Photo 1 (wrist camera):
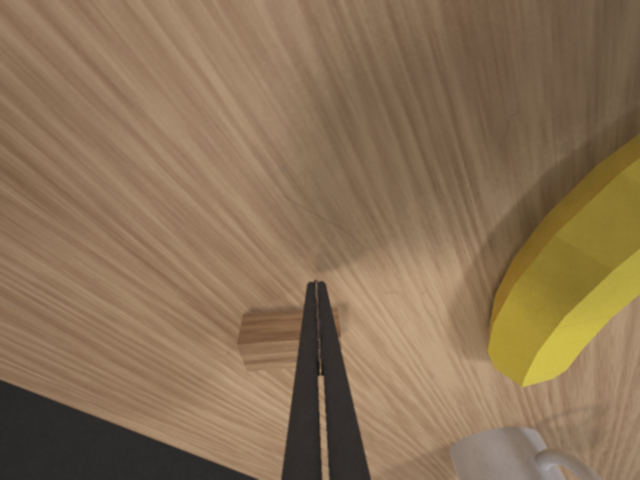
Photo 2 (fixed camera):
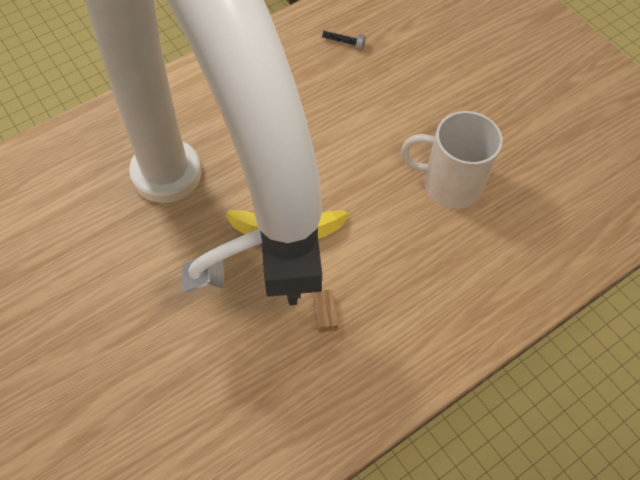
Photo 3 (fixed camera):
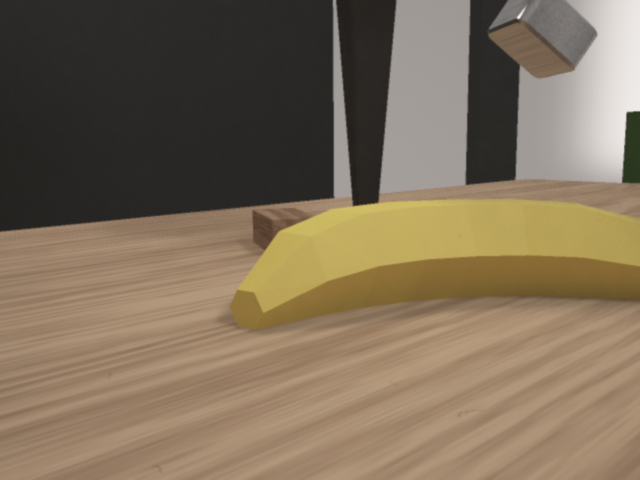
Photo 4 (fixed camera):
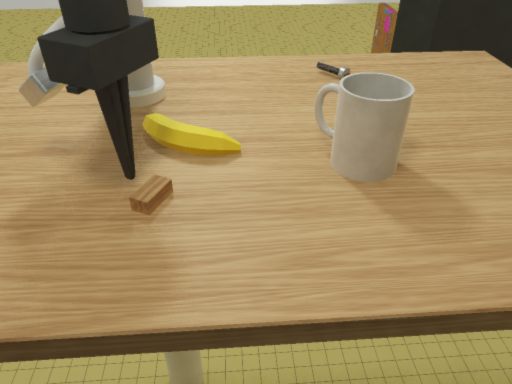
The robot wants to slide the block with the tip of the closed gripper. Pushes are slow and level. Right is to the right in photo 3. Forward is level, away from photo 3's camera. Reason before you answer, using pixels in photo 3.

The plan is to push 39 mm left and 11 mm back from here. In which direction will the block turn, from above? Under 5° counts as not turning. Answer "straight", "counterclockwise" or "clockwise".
Center of mass: (284, 230)
Path: (365, 225) to (282, 228)
Looking along the push, its line passes 13 mm left of the center of mass.
Pushing on the left turns it clockwise.
Answer: clockwise
